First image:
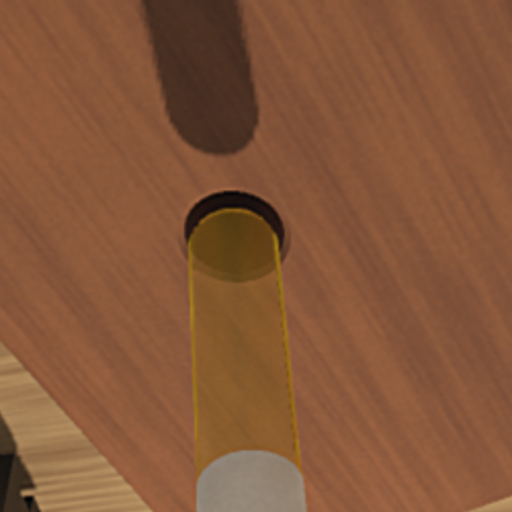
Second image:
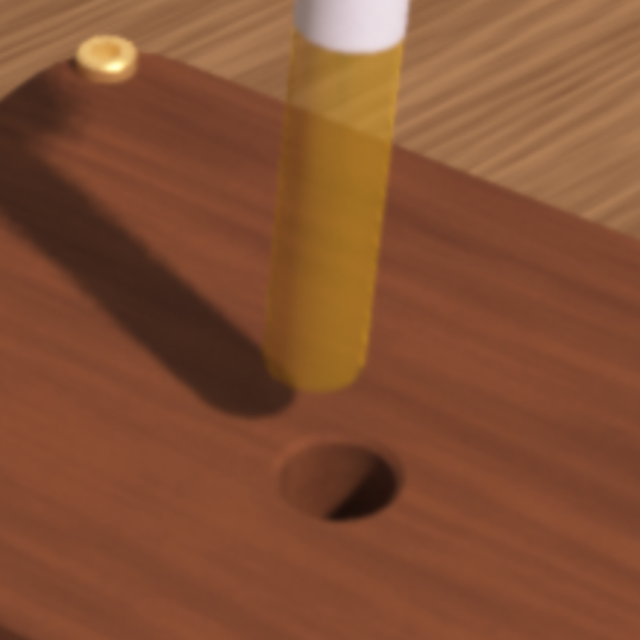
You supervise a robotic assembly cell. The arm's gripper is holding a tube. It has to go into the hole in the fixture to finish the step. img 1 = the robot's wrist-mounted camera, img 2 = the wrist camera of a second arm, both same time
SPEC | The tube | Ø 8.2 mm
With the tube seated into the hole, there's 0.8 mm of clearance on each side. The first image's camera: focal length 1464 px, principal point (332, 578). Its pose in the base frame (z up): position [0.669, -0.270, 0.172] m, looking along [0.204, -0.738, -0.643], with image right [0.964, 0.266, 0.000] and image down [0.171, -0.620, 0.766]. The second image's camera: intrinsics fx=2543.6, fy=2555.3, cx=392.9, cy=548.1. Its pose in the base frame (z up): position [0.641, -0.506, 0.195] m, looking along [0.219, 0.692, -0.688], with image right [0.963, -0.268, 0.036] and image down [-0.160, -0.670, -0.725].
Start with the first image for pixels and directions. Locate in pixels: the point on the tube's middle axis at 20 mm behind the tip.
(243, 391)

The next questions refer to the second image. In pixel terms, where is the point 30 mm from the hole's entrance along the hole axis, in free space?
(346, 172)

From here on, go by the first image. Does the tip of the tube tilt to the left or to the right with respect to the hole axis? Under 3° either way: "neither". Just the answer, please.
left

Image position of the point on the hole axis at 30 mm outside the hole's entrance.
(218, 457)

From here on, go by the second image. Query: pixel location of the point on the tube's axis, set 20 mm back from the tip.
(335, 153)

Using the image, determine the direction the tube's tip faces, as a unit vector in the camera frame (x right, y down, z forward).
[-0.11, 0.76, 0.65]

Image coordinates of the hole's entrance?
(337, 475)

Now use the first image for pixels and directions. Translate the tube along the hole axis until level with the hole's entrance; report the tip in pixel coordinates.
(236, 191)

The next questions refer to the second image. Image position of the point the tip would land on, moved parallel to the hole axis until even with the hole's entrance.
(311, 437)

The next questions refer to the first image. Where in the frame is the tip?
(232, 242)

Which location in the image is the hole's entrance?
(234, 236)

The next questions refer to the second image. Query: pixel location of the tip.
(313, 364)

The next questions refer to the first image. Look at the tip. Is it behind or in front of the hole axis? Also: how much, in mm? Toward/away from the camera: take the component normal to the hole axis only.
5 mm in front

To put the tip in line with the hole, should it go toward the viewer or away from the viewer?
away

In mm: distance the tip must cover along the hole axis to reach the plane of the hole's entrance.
8 mm

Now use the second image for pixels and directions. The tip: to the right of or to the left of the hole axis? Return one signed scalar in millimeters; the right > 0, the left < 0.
-2

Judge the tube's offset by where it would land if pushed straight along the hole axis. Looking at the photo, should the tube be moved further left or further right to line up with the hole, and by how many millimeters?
Further right, 2 mm
